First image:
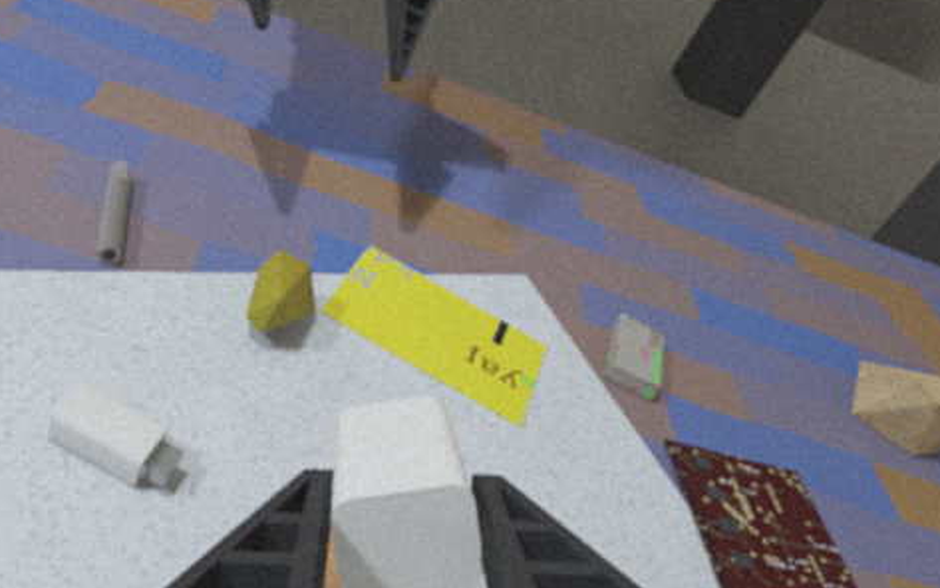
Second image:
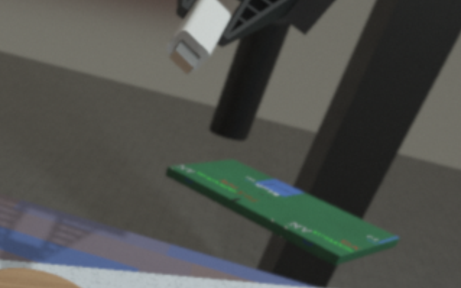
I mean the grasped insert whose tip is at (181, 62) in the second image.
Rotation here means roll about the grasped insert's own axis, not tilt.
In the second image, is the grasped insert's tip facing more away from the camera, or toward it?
toward
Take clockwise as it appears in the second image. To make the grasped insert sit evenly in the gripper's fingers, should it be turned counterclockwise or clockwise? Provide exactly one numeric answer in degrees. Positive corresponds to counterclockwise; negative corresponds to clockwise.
10
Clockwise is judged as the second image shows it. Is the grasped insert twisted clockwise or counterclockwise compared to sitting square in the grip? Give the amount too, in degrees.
clockwise, 10°
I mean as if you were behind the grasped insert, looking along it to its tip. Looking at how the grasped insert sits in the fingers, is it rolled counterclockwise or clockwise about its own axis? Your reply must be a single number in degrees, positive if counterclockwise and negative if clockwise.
10
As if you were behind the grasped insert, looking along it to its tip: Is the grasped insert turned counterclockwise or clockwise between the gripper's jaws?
counterclockwise
